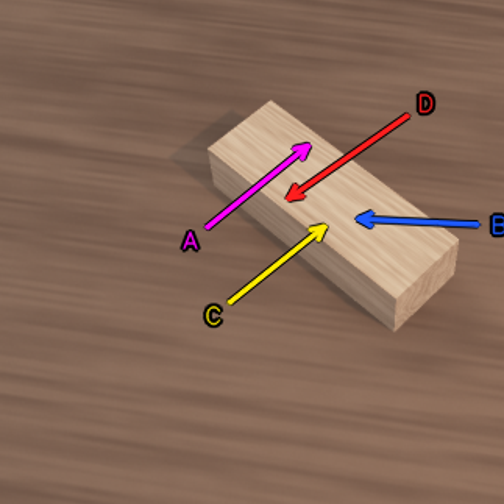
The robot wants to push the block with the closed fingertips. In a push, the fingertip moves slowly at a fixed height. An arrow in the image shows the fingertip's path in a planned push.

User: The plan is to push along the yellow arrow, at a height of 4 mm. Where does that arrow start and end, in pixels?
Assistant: From (229, 302) to (324, 226)

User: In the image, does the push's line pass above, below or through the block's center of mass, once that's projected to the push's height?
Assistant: Through it

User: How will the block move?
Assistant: It slides along with almost no turn.
